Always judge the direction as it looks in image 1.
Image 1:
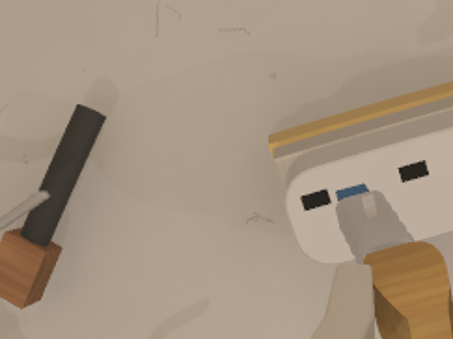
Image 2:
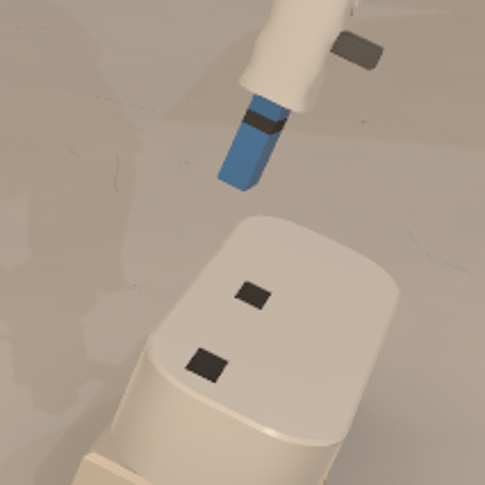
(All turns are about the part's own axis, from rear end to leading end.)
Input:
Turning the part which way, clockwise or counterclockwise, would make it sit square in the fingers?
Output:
clockwise
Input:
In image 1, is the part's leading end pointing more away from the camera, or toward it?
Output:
away
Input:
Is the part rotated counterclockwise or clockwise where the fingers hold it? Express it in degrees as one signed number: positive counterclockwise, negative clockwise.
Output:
12
